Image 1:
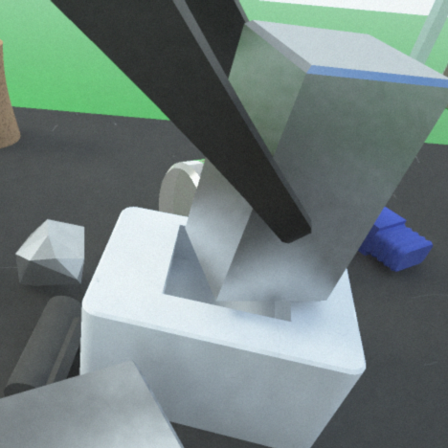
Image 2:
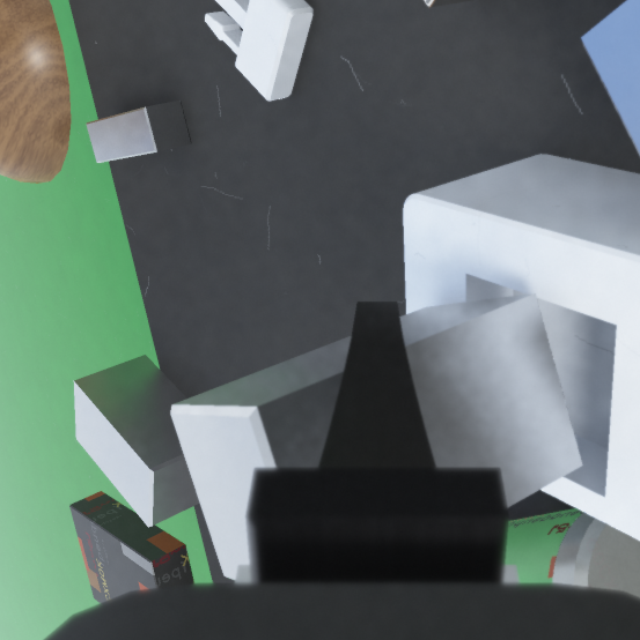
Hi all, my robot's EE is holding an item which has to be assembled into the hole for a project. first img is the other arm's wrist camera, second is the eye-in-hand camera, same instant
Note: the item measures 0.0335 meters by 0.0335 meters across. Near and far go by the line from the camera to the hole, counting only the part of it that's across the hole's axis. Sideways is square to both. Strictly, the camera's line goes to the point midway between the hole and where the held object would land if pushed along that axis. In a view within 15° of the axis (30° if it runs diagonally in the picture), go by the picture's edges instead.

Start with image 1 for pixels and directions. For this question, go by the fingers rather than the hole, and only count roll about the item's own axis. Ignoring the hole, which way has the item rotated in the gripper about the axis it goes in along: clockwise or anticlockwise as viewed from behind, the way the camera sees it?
anticlockwise
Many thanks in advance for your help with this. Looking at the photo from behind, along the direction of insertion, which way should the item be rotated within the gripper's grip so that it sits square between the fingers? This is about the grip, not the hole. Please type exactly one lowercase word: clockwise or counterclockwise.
clockwise
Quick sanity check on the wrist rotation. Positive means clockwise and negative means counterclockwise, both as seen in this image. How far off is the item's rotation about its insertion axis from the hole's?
-22.2°
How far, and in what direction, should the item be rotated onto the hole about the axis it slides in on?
22.2 degrees clockwise
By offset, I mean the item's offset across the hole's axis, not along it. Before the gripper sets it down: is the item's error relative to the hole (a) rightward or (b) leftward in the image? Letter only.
a
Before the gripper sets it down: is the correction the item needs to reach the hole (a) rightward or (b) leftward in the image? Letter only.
b
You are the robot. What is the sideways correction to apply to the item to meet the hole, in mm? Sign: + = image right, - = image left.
-5.6 mm
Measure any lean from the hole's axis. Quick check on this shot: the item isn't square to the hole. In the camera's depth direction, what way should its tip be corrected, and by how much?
Away from the camera, 1.5°
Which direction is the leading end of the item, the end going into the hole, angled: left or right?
left
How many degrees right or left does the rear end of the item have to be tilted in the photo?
3.5° left.
